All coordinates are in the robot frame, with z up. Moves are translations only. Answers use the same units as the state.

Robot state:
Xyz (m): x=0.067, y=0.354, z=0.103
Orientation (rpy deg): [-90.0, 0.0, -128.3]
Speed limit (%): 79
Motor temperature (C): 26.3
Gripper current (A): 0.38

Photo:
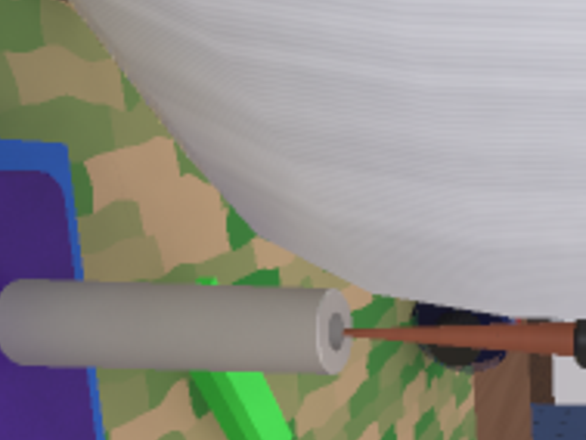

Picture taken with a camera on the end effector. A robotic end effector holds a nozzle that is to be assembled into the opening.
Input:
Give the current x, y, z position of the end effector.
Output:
x=0.067, y=0.354, z=0.103

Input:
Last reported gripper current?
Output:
0.38 A

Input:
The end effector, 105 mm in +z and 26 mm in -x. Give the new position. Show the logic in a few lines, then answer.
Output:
Now at x=0.067, y=0.354, z=0.103
Move by x=-0.026, y=0.000, z=0.105
x: 0.067 - 0.026 = 0.041
y: 0.354 + 0.000 = 0.354
z: 0.103 + 0.105 = 0.208
=> x=0.041, y=0.354, z=0.208
